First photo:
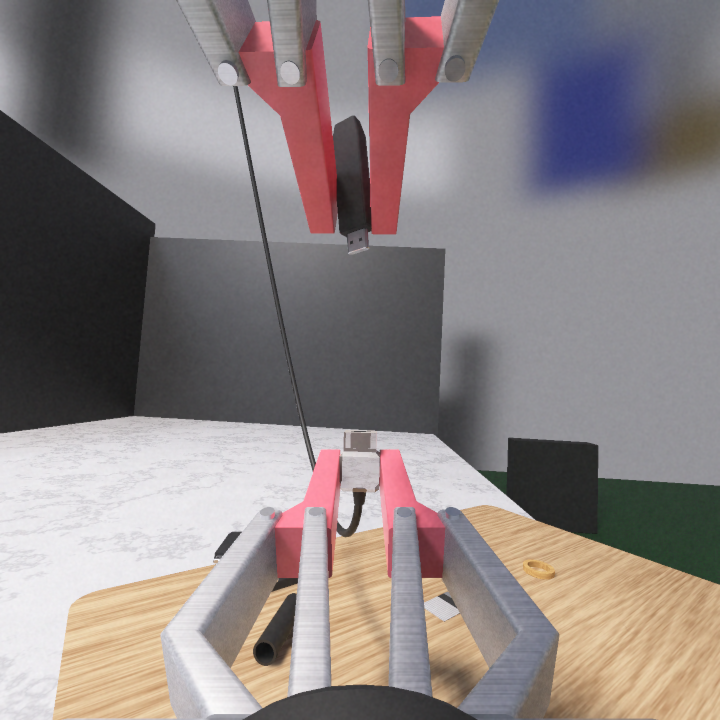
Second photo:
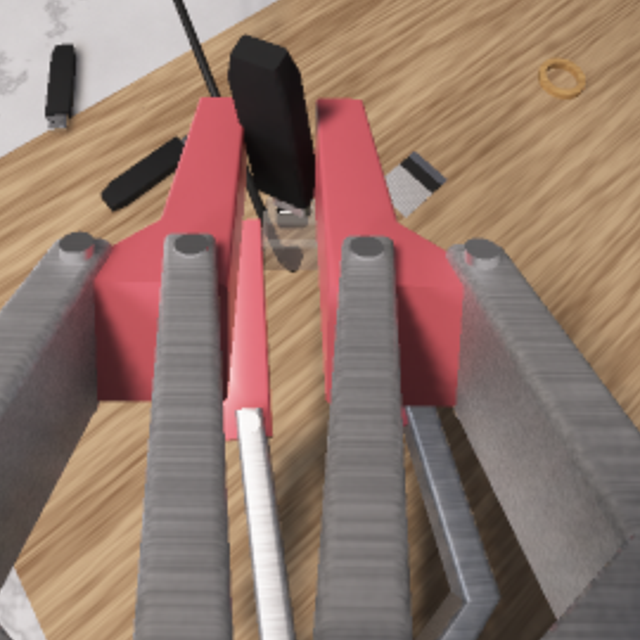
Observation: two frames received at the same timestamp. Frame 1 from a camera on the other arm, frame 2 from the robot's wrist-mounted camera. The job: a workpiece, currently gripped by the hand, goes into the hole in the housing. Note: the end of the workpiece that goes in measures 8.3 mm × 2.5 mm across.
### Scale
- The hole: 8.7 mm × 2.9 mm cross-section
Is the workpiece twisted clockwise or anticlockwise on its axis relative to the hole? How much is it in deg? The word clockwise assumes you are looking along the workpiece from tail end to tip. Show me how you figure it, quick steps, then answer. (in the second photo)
Across its tip, its midline runs from [273, 199] to [310, 214]
Matched to the hole, that would run from [271, 207] to [313, 205]
So it's rolled about 27° clockwise
Final answer: 27° clockwise
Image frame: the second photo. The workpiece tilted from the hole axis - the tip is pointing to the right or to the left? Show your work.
Tip at [292, 206]
30 mm back along its center line: [272, 114]
If it were straight, that would be at [291, 114]
The difference has a component of 18.9 px to the left
At about 5.78 px/mm, that's 18.9 / 5.78 = 3.3 mm
Its tail end leans asin(3.3 / 30) = 6° that way, so its tip points to the right
Final answer: right
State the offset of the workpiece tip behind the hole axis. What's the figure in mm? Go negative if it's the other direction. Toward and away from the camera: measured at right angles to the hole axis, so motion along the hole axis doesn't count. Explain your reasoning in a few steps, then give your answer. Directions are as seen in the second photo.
The second photo: tip at [292, 206], hole at [292, 210]
The first photo: tip at [358, 251], hole at [360, 431]
Let g be the gap along the axis, d the offset away from the second photo's camera, and s the offset to the right in the second photo
s ≈ 0.0 mm
In the second photo it looks 0.6 mm out along the axis: 0.5 g + 0.87 d = 0.6
In the first photo it looks 61.2 mm out along the axis: 0.99 g + 0.13 d - 0.01 s = 61.2
Solving: g = 66.8 mm, d = -37.7 mm
Final answer: -37.7
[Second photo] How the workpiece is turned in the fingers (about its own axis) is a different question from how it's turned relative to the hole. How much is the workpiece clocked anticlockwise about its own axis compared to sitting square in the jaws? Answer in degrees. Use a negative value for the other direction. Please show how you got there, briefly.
Across its tip, its midline runs from [273, 199] to [310, 214]
Square in the fingers, that would run from [271, 207] to [313, 205]
So it's rolled about 27° clockwise
Final answer: -27
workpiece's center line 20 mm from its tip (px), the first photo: [353, 195]
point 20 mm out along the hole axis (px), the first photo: [361, 385]
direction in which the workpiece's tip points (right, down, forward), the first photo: [0.09, 0.99, -0.08]
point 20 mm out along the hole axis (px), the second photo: [291, 169]
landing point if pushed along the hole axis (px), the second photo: [293, 352]
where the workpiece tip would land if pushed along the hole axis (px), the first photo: [354, 445]
